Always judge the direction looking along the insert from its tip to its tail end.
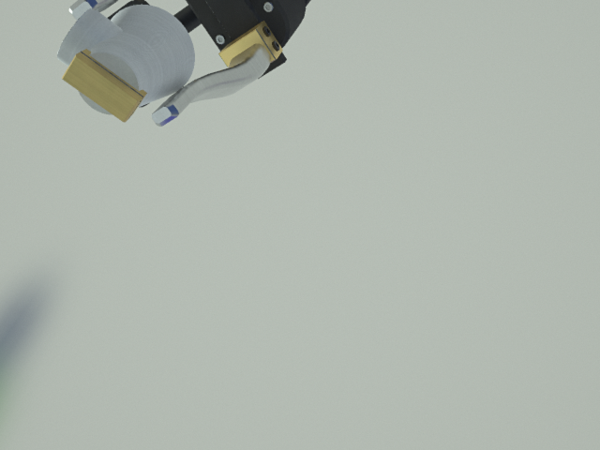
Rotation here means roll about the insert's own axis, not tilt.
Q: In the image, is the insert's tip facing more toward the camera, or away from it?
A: toward
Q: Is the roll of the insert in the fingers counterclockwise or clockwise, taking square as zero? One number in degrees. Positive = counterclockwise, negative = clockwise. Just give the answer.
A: 19
